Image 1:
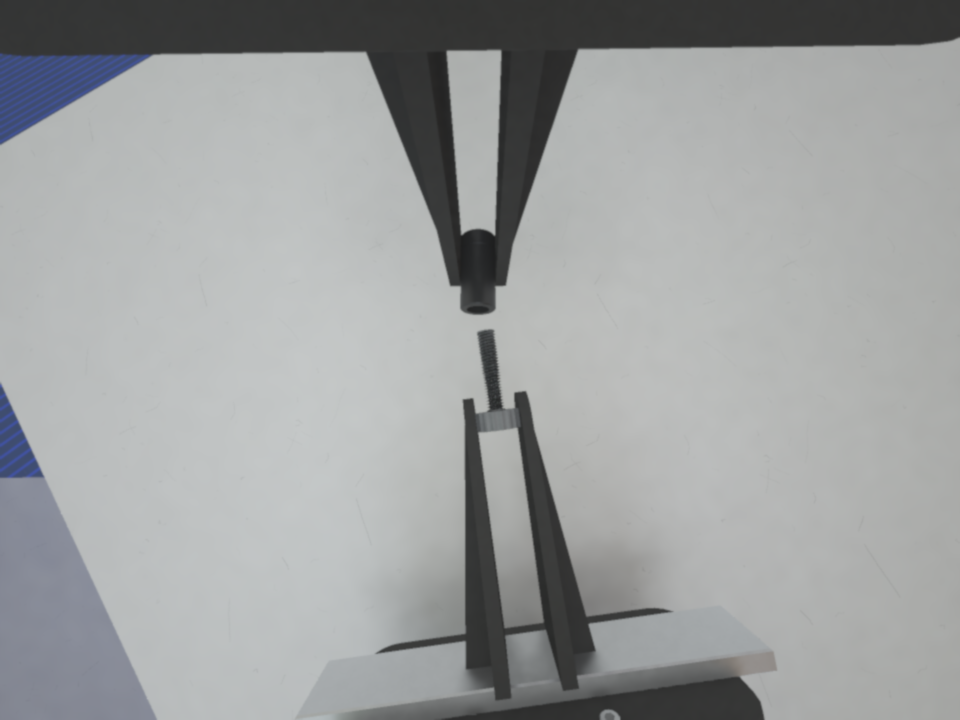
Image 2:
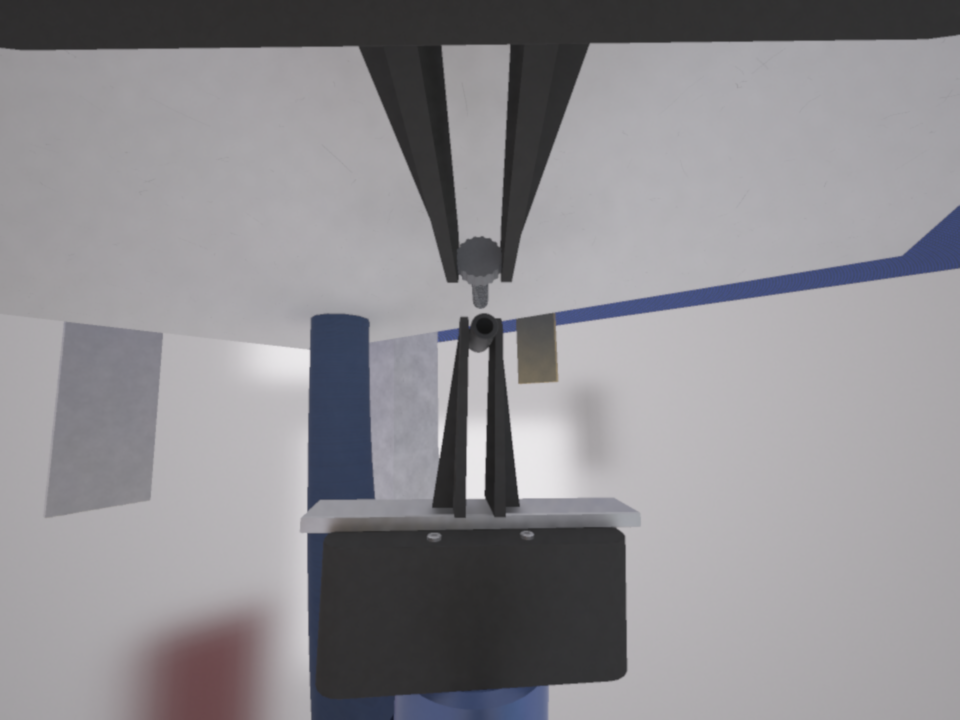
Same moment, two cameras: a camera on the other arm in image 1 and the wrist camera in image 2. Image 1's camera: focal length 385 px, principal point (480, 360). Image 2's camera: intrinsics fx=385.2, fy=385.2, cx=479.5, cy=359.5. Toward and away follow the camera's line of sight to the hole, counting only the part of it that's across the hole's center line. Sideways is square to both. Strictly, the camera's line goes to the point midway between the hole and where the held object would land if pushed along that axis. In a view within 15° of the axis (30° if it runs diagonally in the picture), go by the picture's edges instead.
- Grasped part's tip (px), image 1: (485, 331)
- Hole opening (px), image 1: (478, 309)
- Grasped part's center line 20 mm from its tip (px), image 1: (494, 393)
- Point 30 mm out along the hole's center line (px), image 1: (478, 409)
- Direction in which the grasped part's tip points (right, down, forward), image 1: [-0.13, -0.99, 0.10]
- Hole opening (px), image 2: (484, 325)
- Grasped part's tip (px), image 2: (480, 302)
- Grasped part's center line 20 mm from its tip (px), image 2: (479, 275)
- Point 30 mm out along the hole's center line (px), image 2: (497, 298)
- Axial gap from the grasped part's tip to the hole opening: 4.4 mm
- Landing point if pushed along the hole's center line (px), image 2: (479, 306)
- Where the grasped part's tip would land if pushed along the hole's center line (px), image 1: (485, 317)
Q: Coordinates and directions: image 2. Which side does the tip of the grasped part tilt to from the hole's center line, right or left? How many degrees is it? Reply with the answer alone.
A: 9° right
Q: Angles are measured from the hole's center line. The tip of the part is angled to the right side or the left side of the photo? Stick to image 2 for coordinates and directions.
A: It is angled to the right side.
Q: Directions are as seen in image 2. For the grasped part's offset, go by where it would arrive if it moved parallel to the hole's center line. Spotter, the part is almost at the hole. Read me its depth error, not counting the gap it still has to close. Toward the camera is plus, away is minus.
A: -6.7 mm
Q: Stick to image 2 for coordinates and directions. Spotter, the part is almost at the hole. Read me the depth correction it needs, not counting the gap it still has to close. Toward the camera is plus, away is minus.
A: +6.7 mm
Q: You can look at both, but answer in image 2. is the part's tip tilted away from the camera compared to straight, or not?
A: no
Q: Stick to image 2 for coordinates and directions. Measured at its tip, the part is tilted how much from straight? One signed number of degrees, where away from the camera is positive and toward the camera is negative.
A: -3°
